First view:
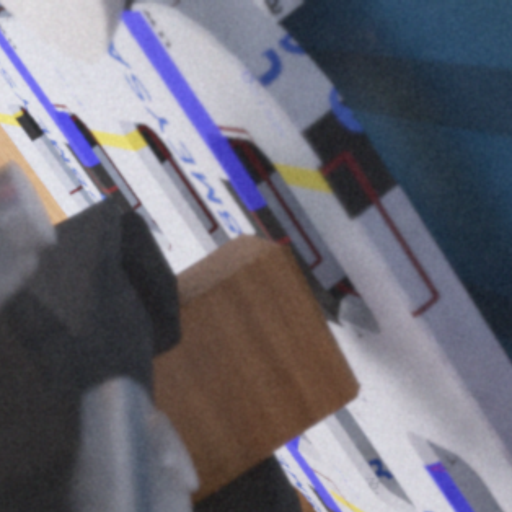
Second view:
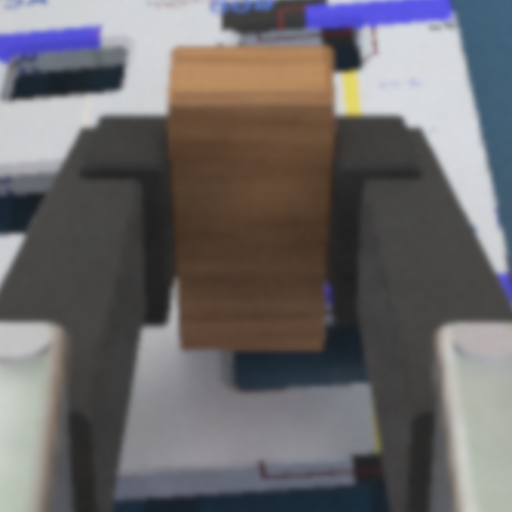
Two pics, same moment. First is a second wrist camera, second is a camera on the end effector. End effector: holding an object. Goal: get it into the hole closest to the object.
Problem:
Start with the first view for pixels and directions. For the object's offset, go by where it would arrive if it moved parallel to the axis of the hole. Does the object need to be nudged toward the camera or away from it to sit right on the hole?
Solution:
Toward it
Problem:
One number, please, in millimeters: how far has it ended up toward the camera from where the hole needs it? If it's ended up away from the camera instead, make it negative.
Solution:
-2.7 mm
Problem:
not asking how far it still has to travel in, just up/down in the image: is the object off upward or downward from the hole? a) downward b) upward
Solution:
a
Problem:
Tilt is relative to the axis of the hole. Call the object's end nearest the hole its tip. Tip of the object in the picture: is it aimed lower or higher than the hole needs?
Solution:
lower
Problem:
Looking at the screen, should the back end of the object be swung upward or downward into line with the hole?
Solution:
downward
